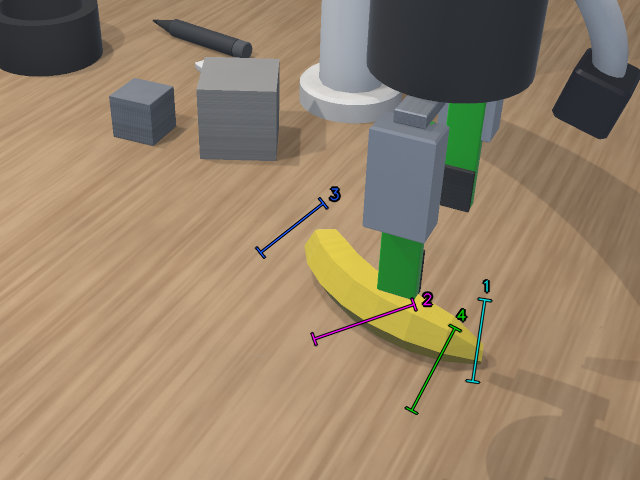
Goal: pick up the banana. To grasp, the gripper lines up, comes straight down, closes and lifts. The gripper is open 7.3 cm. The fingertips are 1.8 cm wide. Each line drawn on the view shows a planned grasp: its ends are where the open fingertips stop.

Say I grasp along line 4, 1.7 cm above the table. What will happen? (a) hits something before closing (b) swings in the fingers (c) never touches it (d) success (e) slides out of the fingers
a

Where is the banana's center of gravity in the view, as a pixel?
[371, 291]
